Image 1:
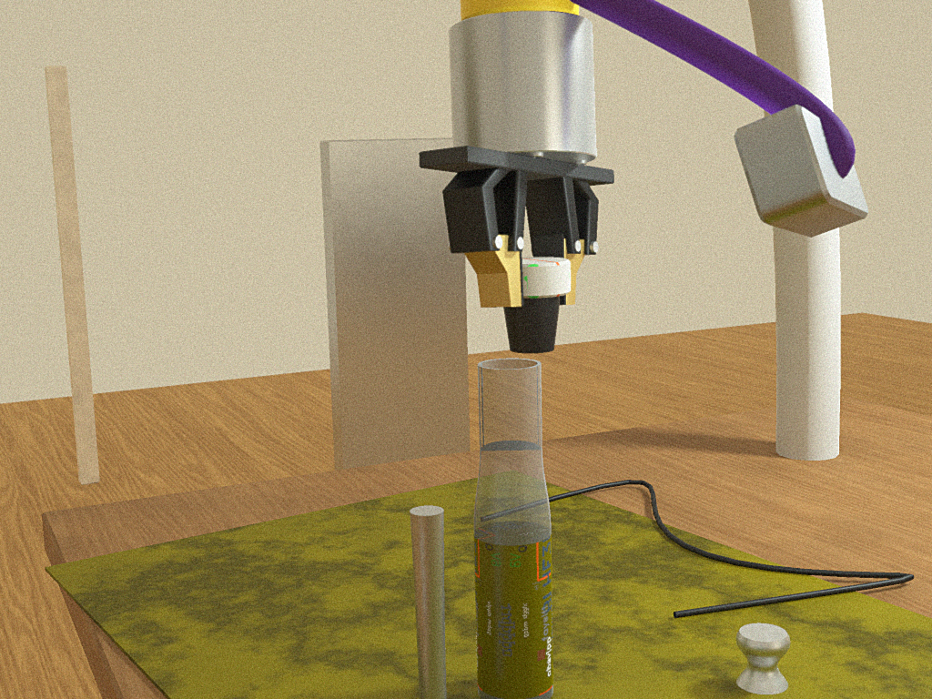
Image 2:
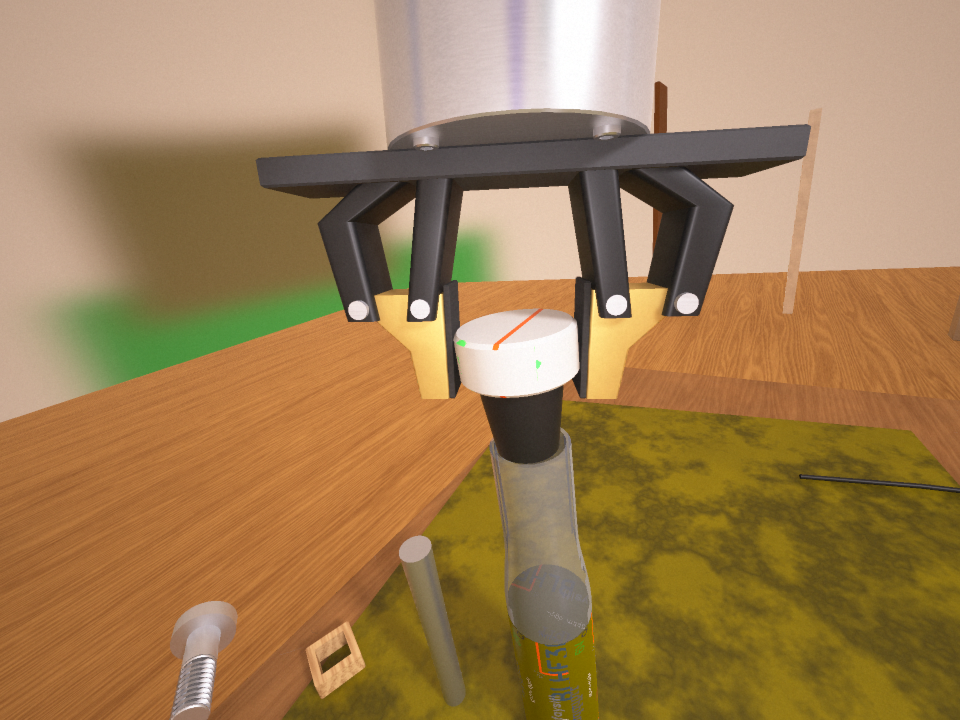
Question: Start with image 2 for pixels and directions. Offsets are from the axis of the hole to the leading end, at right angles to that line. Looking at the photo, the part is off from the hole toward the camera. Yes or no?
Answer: Yes
